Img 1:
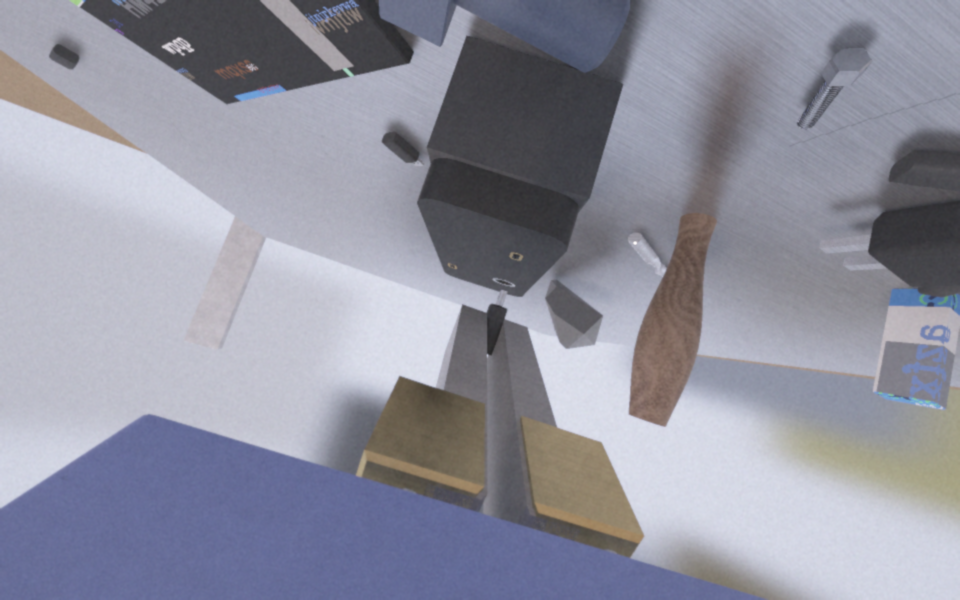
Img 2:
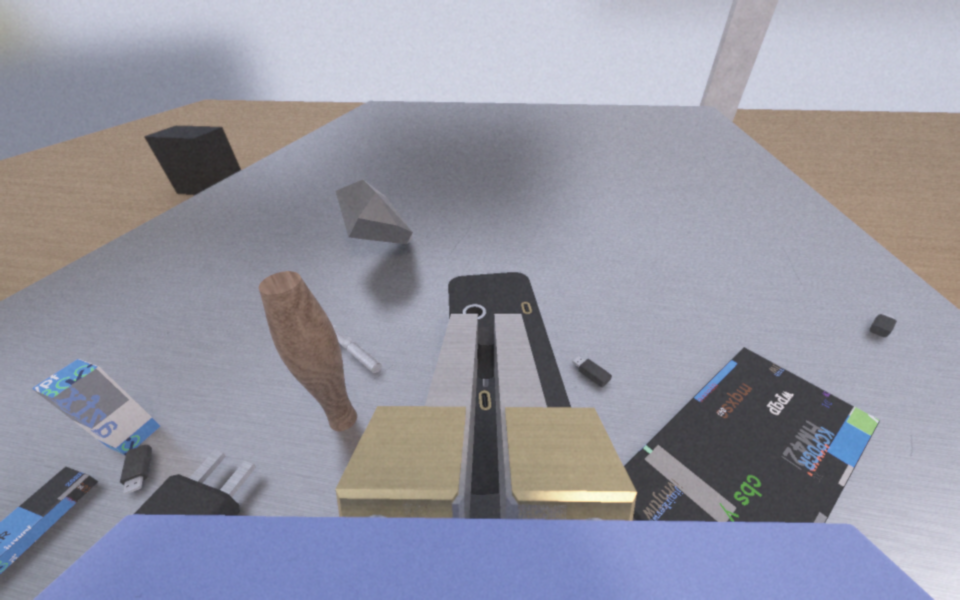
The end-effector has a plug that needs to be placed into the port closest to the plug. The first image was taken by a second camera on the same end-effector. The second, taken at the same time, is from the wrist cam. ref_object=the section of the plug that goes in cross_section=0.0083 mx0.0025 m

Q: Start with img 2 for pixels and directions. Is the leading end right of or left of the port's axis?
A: right

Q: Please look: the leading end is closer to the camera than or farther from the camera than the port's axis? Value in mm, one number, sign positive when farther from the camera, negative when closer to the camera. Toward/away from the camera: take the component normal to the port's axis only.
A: -0.6

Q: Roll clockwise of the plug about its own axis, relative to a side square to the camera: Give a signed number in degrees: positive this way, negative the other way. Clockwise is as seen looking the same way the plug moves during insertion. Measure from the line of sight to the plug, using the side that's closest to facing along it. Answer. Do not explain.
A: 0

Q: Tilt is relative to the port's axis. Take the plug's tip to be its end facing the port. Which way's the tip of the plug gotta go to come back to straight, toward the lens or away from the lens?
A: Away

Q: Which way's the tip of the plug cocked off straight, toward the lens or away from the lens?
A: Toward
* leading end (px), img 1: (503, 290)
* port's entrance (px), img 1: (516, 256)
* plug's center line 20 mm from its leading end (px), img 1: (488, 335)
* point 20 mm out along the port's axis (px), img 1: (502, 300)
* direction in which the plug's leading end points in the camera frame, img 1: [0.33, -0.94, 0.07]
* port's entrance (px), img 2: (484, 400)
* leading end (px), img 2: (485, 380)
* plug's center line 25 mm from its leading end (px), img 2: (485, 340)
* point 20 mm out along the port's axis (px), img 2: (484, 373)
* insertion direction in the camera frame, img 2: [0.02, 0.77, 0.64]
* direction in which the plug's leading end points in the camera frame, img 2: [0.00, 0.79, 0.61]
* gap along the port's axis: 16.1 mm
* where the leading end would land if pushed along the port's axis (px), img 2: (486, 401)
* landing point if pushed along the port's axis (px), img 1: (514, 255)
